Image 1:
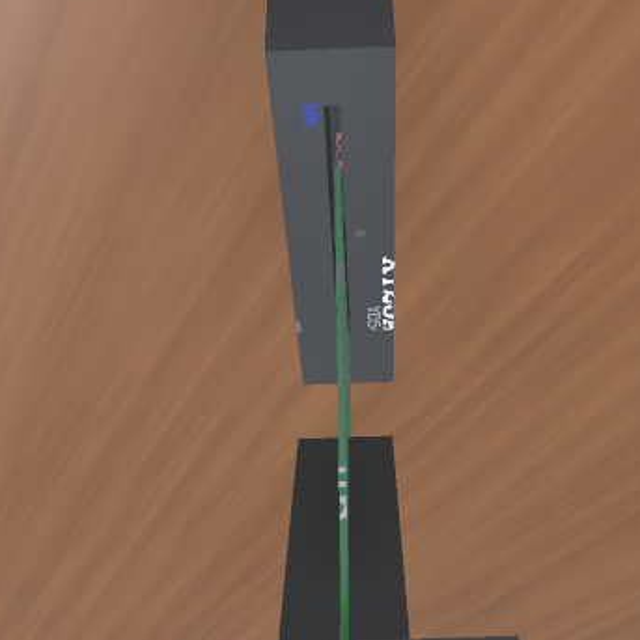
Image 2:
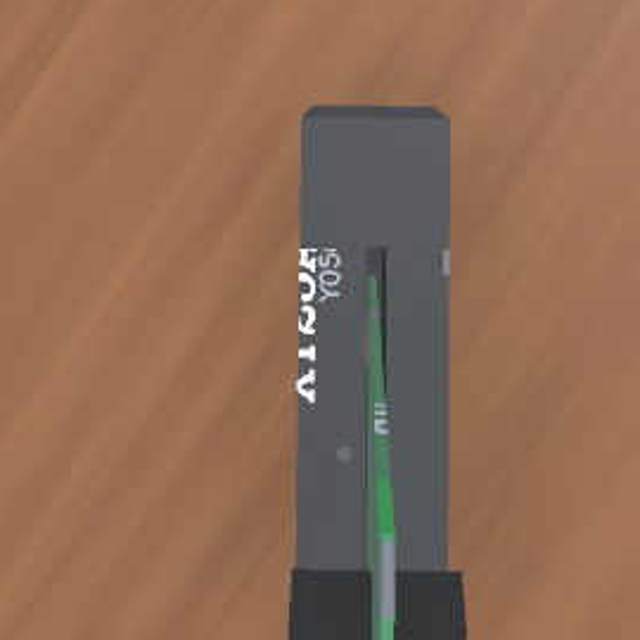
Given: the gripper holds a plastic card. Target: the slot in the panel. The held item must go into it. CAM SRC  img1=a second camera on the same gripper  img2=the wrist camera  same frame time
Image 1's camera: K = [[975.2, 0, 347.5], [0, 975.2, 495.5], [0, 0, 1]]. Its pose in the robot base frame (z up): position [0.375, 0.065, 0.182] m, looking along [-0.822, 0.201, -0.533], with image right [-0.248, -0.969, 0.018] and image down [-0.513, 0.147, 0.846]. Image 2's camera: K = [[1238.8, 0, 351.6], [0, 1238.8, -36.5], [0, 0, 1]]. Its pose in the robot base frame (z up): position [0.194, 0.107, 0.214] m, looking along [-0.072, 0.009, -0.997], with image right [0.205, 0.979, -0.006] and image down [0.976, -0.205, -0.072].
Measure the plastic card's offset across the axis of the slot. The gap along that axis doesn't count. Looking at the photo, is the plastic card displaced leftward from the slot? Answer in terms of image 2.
Yes

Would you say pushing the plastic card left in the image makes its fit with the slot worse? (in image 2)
Yes
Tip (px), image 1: (343, 283)
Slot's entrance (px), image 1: (338, 232)
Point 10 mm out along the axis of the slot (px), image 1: (339, 270)
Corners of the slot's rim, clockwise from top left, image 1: (322, 106), (339, 105), (350, 331), (337, 331)
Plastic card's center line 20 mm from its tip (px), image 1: (345, 368)
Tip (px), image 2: (370, 491)
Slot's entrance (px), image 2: (375, 453)
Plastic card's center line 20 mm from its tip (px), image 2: (371, 555)
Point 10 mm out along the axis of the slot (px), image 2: (376, 478)
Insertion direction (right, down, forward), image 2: [0.01, 0.07, 1.00]
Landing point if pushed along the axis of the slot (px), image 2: (369, 456)
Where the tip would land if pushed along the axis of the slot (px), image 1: (342, 231)
